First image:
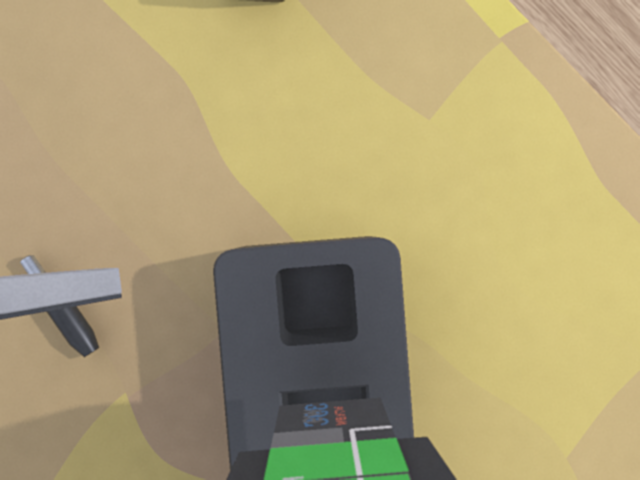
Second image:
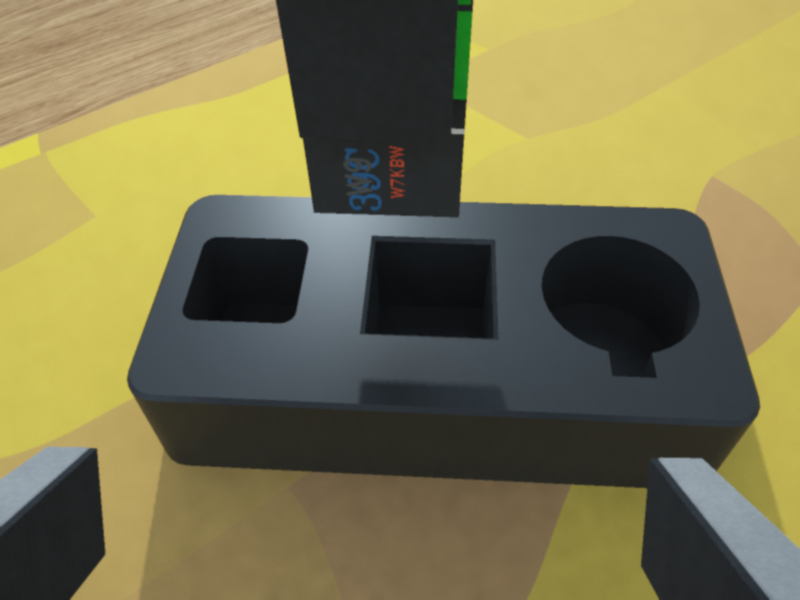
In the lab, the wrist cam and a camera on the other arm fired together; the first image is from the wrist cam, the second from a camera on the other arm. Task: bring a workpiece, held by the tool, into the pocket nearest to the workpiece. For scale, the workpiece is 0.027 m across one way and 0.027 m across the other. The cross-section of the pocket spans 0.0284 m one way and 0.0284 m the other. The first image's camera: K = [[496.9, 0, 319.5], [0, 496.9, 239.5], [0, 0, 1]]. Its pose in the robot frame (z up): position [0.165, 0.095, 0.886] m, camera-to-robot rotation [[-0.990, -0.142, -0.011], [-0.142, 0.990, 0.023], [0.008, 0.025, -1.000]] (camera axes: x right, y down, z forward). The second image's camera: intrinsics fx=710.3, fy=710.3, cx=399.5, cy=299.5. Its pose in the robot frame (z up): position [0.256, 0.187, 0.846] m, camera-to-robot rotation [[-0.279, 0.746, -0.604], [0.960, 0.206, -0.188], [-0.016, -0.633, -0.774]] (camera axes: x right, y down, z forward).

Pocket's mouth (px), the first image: (327, 432)
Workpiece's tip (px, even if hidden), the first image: (333, 450)
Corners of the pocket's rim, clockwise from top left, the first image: (281, 394), (366, 387), (372, 471), (288, 478)
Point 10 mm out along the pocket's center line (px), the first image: (327, 446)
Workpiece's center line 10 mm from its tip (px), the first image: (335, 468)
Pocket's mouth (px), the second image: (431, 284)
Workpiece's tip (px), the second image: (391, 171)
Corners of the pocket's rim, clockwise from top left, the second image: (375, 238), (491, 242), (494, 336), (364, 331)
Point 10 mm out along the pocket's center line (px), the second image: (431, 254)
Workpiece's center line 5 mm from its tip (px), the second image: (390, 151)
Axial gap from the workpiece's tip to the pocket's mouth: 32.0 mm
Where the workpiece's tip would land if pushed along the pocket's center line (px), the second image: (394, 277)
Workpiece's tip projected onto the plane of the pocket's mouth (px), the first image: (330, 407)
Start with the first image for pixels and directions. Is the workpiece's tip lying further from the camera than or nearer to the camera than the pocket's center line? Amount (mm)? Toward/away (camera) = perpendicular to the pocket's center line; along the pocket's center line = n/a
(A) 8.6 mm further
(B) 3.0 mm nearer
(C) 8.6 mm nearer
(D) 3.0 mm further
C
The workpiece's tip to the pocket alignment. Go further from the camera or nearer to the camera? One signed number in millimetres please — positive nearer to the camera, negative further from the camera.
-8.6
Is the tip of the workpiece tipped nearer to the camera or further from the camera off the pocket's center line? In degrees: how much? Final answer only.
0°
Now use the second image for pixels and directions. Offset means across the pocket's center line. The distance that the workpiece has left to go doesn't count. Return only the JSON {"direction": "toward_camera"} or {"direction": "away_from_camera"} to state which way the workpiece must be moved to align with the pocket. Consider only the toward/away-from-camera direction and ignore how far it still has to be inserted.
{"direction": "toward_camera"}
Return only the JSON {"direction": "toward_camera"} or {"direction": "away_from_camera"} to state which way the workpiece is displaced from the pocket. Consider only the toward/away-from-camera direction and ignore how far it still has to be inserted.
{"direction": "away_from_camera"}
